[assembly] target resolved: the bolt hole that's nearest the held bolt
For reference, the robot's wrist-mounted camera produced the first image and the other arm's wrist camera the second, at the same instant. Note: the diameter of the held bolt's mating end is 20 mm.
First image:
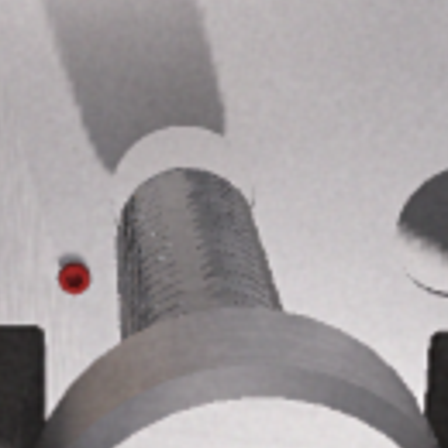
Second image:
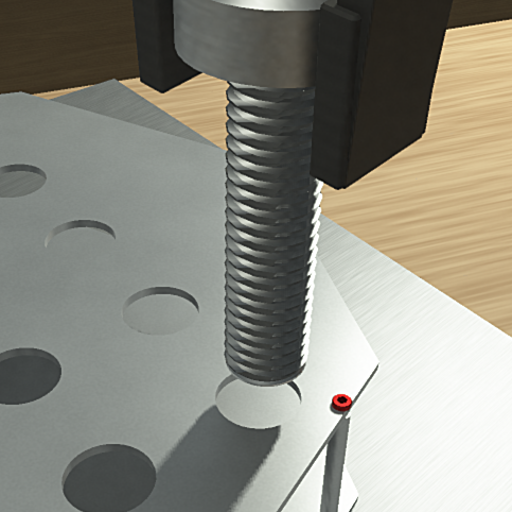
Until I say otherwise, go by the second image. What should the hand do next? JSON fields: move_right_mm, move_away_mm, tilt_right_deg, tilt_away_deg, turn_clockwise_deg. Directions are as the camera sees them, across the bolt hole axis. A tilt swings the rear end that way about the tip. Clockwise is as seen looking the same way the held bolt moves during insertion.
{"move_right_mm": -1.5, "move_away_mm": -1.3, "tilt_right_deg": -1, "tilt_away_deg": -1, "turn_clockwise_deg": 0}
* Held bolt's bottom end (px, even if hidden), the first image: (185, 232)
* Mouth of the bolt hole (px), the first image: (183, 196)
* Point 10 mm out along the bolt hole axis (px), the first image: (187, 217)
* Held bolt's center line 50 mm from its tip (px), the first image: (213, 380)
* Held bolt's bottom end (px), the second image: (265, 360)
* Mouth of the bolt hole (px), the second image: (258, 397)
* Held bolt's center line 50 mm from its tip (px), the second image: (274, 171)
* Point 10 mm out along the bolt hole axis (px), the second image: (259, 367)
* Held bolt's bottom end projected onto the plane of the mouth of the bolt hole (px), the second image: (264, 393)
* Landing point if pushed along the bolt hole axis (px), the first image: (181, 209)
